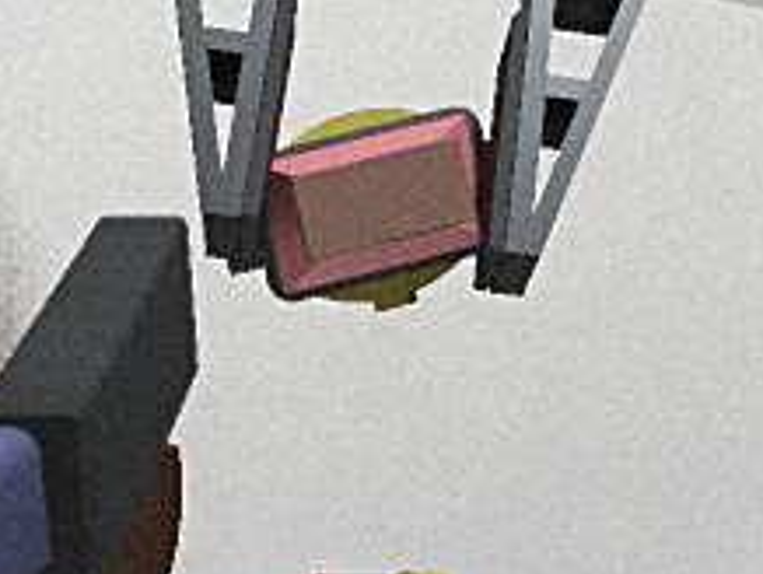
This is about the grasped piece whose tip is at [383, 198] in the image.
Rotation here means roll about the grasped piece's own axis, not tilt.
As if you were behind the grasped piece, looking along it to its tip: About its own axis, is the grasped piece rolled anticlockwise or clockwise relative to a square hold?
Clockwise
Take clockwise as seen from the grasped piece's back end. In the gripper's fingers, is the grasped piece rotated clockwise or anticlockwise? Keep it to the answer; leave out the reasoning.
Clockwise
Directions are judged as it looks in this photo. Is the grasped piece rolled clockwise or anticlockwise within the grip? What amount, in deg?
Anticlockwise, 22 degrees
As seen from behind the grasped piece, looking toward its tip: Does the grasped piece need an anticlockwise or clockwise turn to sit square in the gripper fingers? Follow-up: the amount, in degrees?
Anticlockwise, 22 degrees
